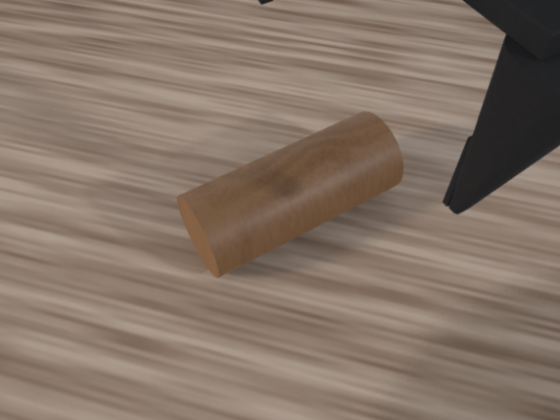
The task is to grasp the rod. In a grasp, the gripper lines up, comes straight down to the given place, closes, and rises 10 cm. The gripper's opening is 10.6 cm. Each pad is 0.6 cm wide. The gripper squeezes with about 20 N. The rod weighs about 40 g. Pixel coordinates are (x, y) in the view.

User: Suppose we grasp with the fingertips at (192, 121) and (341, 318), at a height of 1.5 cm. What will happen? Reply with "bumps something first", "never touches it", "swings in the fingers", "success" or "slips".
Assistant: success
